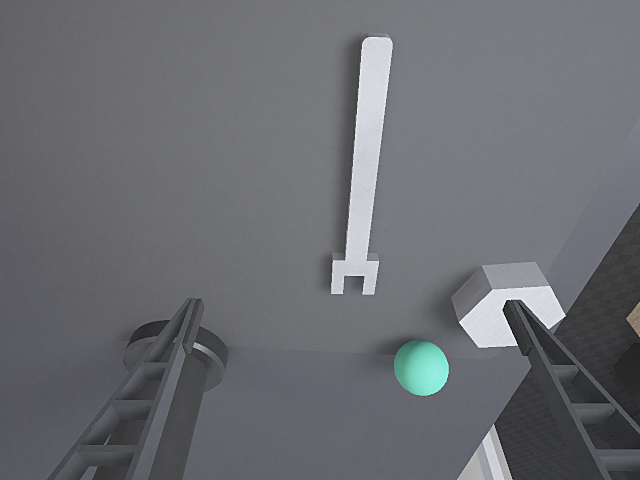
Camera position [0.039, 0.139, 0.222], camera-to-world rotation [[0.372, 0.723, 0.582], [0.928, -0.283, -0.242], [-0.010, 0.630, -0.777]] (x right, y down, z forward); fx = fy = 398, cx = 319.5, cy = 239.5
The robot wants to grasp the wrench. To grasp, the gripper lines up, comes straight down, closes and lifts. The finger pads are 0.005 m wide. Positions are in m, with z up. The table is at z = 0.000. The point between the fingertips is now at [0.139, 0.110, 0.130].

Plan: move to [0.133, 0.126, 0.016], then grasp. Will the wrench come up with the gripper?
No.
